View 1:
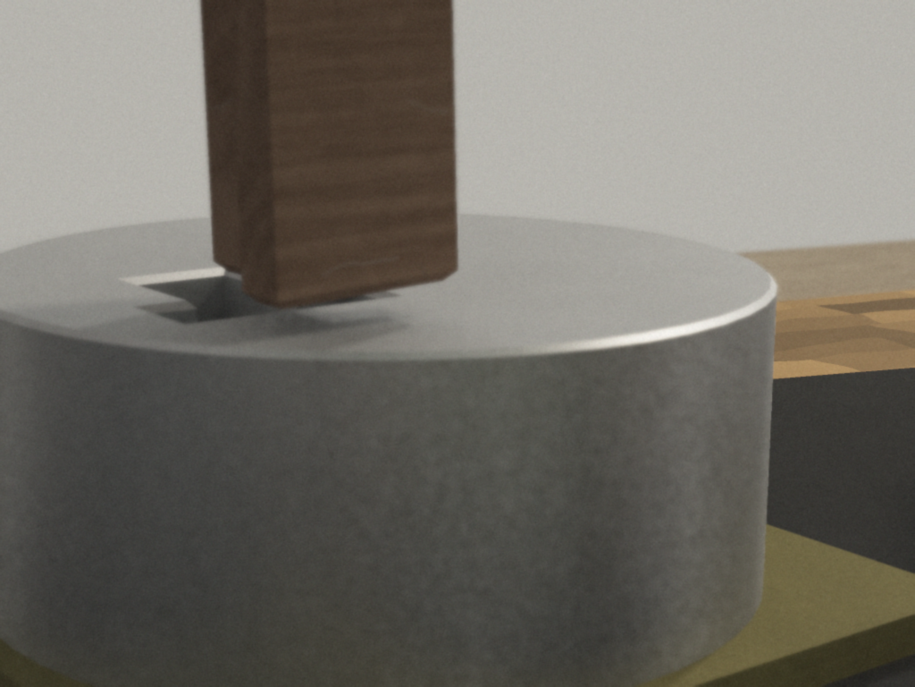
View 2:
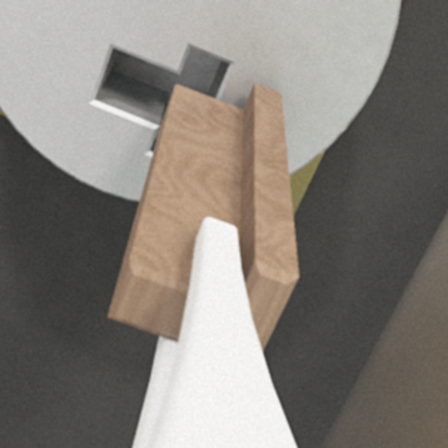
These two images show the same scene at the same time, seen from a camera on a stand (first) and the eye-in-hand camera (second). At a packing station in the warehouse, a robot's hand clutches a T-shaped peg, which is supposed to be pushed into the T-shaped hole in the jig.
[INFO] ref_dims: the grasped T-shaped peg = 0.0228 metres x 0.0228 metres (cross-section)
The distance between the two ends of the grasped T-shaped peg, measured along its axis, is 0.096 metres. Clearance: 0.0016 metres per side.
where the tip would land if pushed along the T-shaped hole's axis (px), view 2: (215, 116)
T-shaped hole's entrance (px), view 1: (232, 290)
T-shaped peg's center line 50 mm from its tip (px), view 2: (206, 201)
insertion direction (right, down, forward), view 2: [0.07, -0.46, 0.88]
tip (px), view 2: (215, 120)
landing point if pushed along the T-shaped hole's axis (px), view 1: (309, 309)
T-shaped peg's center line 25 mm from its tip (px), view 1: (299, 44)
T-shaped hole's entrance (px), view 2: (156, 96)
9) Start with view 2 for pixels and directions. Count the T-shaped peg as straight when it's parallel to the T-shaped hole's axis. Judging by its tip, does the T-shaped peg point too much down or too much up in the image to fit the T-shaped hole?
up
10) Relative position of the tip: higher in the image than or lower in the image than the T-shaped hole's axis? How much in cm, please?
lower, 0.44 cm
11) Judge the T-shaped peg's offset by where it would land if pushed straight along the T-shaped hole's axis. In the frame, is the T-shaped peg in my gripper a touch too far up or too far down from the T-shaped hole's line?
down
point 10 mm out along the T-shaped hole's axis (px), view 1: (231, 202)
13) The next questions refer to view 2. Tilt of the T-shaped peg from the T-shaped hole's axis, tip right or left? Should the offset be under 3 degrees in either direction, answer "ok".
ok
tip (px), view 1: (308, 280)
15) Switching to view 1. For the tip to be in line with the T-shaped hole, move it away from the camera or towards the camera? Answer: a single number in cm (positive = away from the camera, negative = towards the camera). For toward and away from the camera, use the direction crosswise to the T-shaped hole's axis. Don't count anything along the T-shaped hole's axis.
1.19
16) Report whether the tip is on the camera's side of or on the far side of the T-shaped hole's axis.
camera's side
